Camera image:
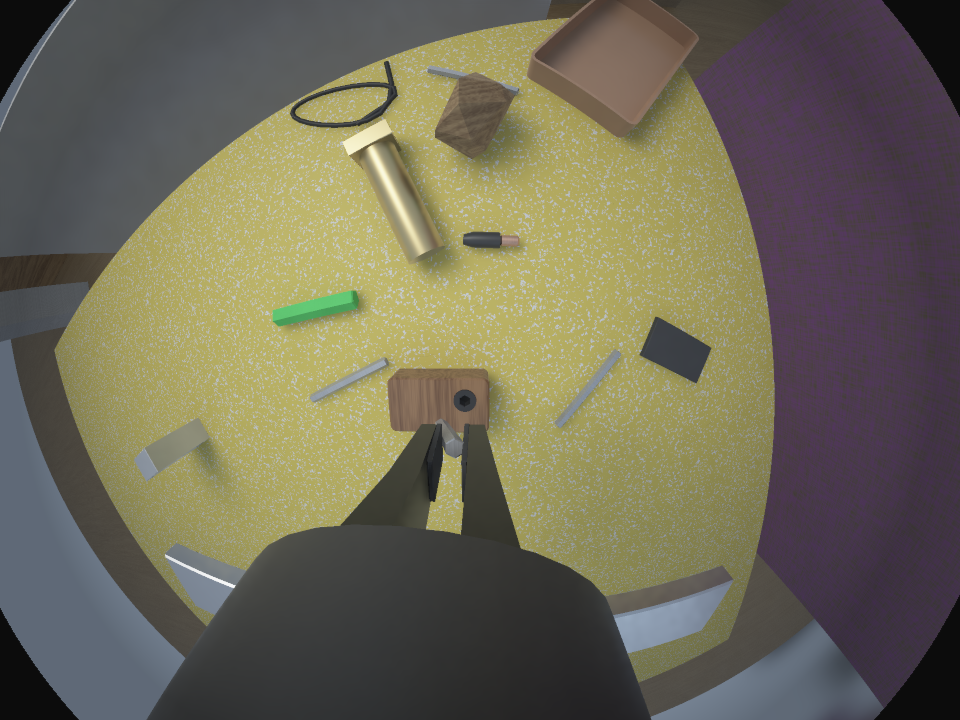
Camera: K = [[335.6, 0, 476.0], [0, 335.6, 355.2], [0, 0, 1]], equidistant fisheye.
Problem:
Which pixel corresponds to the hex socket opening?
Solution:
(464,401)
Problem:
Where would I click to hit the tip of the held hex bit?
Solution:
(441,424)
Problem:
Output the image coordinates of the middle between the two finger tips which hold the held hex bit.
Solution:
(453,441)
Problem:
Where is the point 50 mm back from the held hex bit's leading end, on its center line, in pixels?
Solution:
(448,437)
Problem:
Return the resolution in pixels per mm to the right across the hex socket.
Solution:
1.4
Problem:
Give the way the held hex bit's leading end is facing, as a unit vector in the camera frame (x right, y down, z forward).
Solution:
[-0.17, 0.09, 0.98]
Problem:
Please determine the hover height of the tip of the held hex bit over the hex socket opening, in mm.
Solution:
36.1 mm
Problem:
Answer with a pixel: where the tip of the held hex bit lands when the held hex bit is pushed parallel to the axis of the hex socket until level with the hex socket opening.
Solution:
(446,404)
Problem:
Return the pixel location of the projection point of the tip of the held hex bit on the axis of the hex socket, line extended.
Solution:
(462,421)
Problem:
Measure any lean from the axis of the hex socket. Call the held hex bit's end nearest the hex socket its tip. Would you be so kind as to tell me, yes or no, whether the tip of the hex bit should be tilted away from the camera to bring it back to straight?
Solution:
No
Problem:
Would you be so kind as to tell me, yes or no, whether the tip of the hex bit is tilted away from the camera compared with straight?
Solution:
Yes
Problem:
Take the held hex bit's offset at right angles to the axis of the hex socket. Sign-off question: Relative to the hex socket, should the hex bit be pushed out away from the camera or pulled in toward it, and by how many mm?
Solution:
In toward the camera, 4.8 mm
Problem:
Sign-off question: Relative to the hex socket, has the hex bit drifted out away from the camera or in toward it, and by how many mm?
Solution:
Out away from the camera, 4.8 mm
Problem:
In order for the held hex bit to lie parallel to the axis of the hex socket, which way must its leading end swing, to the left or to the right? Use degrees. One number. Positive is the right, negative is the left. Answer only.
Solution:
6.5
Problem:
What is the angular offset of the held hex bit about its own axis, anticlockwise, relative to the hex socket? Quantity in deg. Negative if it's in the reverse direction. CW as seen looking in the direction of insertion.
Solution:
0.0
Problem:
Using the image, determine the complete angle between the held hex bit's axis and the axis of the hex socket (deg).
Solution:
19.3°
